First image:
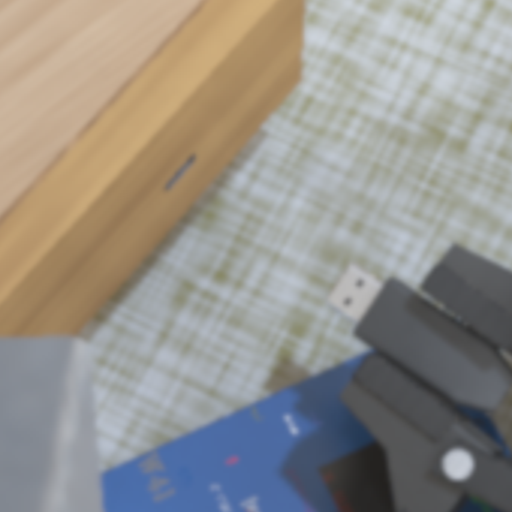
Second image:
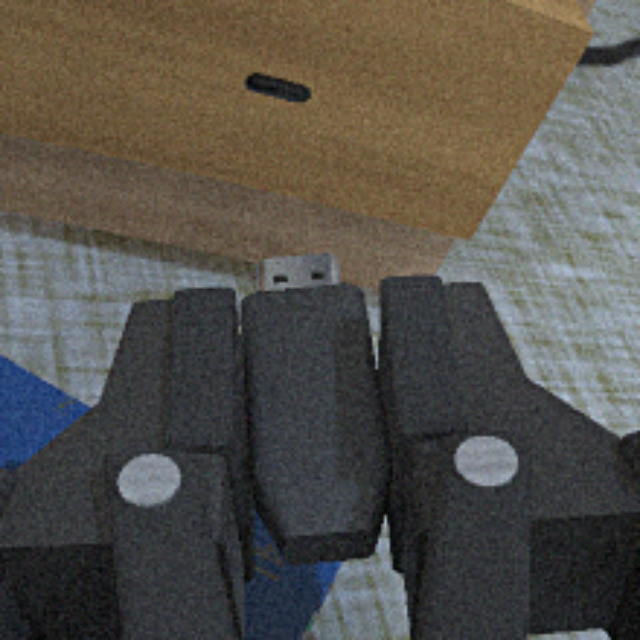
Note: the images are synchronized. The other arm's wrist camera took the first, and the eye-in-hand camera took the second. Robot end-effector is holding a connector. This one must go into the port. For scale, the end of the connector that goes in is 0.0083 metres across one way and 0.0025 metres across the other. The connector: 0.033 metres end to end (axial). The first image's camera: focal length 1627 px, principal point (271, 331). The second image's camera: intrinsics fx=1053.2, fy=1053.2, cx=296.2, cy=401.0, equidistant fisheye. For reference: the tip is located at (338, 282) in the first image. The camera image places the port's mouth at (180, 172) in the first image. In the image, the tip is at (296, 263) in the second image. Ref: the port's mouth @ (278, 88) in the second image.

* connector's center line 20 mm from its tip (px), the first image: (437, 348)
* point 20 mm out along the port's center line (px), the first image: (272, 237)
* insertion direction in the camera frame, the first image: [-0.79, -0.57, 0.22]
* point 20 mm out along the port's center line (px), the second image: (286, 184)
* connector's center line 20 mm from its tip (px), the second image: (315, 419)
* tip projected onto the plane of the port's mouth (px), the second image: (281, 82)
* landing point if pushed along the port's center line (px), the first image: (180, 169)
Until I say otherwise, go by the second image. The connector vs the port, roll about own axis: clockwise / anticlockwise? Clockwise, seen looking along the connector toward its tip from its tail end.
anticlockwise
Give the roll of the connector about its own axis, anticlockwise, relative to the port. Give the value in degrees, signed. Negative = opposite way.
22
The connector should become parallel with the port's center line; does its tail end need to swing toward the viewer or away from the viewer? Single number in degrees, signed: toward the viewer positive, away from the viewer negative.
2
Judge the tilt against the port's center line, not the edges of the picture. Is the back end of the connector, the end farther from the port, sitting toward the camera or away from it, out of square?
Away from it
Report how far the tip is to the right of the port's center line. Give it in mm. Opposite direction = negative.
0.4
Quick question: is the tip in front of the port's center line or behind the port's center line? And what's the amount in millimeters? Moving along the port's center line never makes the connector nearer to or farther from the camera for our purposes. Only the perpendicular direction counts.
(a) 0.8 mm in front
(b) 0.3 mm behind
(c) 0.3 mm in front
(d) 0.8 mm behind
a
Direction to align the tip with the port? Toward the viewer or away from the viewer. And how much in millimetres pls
0.8 mm away
